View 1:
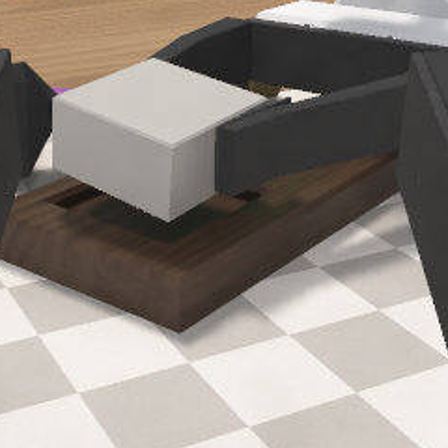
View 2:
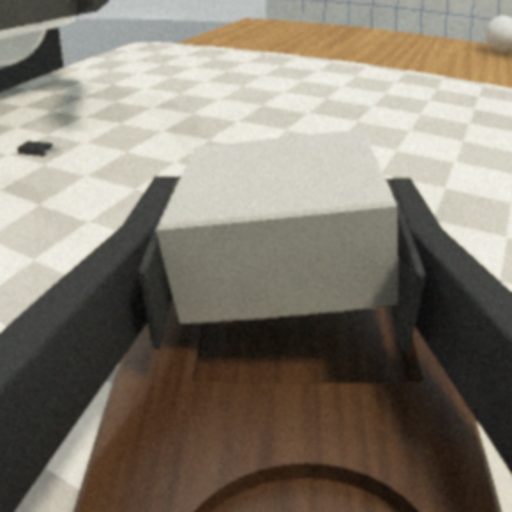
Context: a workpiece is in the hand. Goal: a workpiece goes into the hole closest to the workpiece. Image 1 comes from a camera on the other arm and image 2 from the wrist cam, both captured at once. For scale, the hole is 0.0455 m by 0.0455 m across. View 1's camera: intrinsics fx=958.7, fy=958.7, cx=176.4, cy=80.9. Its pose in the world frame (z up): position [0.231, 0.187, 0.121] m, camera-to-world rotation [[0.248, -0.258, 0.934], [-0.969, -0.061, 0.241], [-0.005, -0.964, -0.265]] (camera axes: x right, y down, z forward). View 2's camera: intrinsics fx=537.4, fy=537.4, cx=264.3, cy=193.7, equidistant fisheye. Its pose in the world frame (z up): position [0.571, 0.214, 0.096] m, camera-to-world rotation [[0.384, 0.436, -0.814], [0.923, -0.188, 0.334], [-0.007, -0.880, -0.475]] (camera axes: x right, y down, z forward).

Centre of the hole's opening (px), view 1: (158, 194)
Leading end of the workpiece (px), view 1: (158, 168)
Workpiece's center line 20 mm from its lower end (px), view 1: (161, 105)
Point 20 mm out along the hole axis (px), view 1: (157, 130)
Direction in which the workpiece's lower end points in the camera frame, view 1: [-0.05, 0.92, 0.39]
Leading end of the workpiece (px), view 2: (288, 260)
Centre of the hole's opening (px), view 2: (301, 305)
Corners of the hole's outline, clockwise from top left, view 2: (215, 249), (383, 251), (415, 376), (191, 375)
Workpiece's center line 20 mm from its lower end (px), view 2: (277, 180)
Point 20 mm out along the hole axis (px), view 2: (304, 233)
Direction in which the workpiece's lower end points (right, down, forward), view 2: [0.13, 0.90, 0.41]
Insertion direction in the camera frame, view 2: [0.01, 0.88, 0.47]
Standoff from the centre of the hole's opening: 10 mm
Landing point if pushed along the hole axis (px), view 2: (287, 295)
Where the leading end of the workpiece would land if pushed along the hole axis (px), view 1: (158, 201)
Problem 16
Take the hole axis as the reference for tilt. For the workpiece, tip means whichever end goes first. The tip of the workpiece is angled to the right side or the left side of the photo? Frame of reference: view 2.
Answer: It is angled to the right side.
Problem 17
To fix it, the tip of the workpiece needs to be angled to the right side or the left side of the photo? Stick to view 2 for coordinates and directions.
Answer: It needs to be angled to the left side.
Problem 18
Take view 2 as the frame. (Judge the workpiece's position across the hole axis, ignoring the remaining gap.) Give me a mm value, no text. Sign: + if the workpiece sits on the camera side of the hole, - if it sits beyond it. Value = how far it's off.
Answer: -4
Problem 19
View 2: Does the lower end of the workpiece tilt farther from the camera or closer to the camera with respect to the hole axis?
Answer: Closer
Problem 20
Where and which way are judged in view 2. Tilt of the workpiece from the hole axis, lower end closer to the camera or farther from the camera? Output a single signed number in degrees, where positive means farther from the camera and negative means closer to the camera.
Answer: -4
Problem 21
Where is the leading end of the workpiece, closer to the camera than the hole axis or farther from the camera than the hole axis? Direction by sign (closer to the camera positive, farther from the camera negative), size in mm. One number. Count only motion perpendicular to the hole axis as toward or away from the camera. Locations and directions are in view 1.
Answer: 5
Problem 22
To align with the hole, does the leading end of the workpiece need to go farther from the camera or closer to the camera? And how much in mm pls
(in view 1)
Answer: Farther, 5 mm
